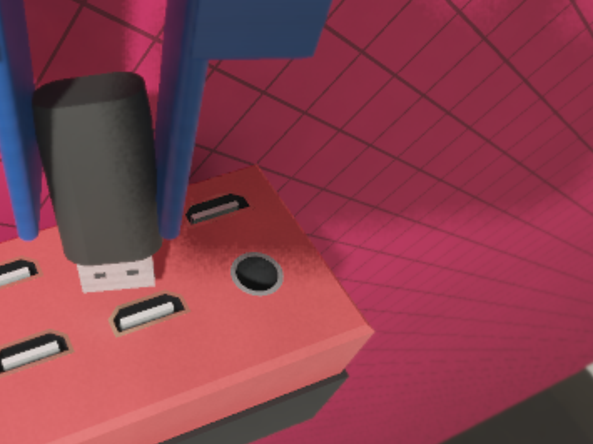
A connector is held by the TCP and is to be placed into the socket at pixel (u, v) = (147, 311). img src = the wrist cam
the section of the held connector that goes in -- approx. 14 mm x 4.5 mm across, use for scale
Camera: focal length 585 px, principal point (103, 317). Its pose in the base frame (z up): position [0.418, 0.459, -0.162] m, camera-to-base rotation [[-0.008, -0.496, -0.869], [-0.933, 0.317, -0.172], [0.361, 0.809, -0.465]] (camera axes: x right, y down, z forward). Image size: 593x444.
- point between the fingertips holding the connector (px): (98, 191)
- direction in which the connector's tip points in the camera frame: [0.14, 0.69, 0.71]
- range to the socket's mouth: 11.7 cm
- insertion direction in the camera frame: [0.01, 0.50, 0.87]
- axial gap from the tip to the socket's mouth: 0.004 m
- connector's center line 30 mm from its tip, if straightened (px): (121, 174)
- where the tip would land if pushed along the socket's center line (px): (118, 294)
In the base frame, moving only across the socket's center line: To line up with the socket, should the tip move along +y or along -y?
-y
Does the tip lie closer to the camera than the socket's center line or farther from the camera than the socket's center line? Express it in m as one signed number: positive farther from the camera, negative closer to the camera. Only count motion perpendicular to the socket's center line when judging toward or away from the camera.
0.003
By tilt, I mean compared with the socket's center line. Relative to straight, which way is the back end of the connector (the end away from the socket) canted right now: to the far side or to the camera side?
Far side
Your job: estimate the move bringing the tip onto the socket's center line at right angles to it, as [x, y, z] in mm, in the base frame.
[0.0, -3.9, 5.7]
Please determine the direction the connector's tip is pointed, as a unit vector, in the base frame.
[-0.96, -0.03, 0.28]
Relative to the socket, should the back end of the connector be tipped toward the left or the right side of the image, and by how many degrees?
Toward the right side, 9 degrees
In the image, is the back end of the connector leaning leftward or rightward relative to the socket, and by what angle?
Leftward, 9°
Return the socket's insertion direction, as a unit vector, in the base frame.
[-1.00, 0.00, 0.00]
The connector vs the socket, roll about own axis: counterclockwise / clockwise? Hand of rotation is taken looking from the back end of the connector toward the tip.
clockwise
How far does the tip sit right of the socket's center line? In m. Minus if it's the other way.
-0.006
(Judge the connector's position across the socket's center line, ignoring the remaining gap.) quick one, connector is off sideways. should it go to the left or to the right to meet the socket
to the right
